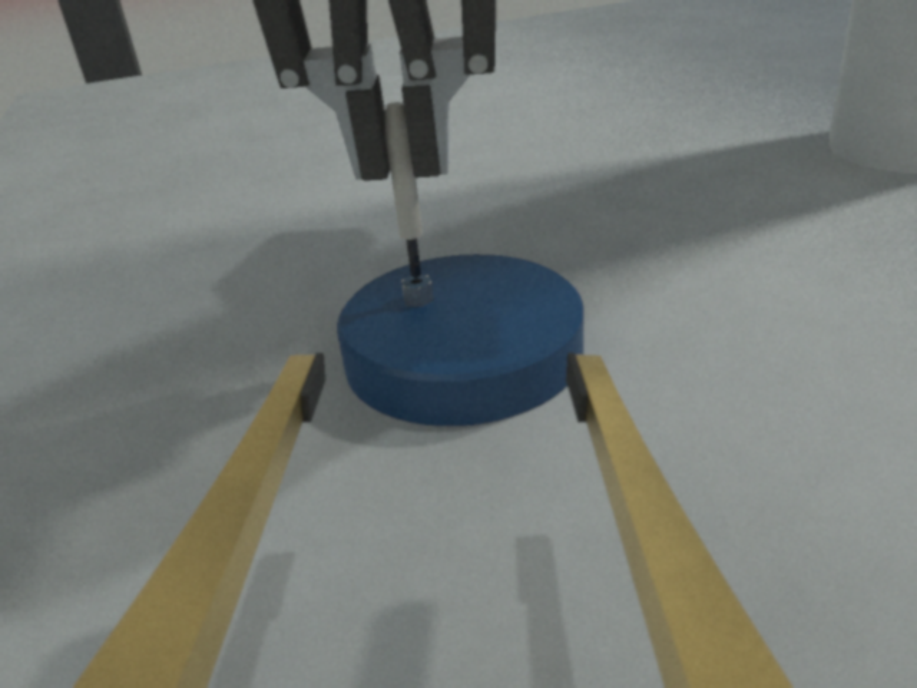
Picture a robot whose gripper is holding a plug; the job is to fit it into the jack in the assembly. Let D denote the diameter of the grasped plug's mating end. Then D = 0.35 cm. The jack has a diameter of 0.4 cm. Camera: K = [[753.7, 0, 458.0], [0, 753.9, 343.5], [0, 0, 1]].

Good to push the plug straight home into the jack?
Yes. It's lined up and straight, so guide it straight in.
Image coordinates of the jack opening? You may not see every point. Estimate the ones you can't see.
(416,281)
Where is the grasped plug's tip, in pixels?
(416,275)
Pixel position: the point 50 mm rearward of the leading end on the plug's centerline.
(395,113)
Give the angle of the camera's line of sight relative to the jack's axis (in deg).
63°
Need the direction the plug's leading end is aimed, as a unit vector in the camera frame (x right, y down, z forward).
[0.08, 0.84, 0.53]
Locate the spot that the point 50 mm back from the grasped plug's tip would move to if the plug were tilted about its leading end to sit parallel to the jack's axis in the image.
(395,113)
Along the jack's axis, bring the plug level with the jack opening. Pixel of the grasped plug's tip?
(416,281)
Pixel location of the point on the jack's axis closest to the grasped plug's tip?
(415,275)
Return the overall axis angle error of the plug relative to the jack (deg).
0°
